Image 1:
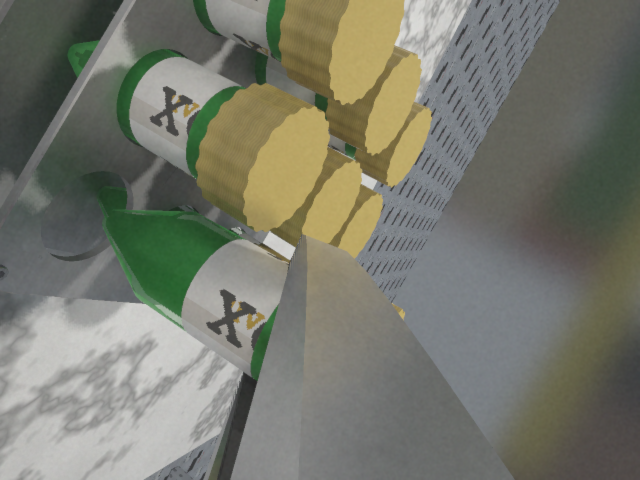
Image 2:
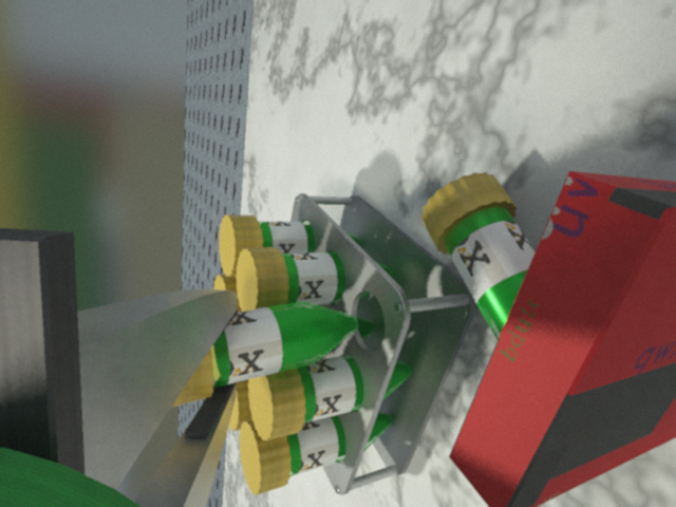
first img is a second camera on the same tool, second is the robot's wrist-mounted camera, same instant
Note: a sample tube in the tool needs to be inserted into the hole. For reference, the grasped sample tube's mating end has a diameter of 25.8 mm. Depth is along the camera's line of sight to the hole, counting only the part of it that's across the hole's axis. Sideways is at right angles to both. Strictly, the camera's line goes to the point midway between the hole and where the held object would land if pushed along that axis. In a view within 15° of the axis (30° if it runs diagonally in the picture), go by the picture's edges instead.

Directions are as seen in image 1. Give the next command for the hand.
Swing the sample tube's back end 3° toward the bottom of the picture, pivoting on its tip. Move the sample tube 3 mm toward the bottom of the picture and 2 mm nearer to the camera. Then push it straight in.
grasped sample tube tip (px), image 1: (112, 220)
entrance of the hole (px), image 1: (90, 217)
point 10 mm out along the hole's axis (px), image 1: (115, 235)
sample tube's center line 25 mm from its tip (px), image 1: (178, 261)
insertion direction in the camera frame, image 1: [-0.80, -0.48, 0.35]
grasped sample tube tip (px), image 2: (354, 323)
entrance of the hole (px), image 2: (367, 321)
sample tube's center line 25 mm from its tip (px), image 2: (303, 333)
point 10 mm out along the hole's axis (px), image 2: (347, 323)
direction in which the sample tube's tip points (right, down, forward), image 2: [0.88, -0.09, 0.47]
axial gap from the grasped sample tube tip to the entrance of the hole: 5 mm
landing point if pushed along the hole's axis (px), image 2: (363, 321)
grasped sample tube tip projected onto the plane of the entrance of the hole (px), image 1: (101, 212)
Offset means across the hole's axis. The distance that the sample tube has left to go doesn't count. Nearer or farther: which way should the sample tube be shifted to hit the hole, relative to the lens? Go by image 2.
Nearer
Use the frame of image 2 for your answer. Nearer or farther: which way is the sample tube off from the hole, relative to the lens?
Farther
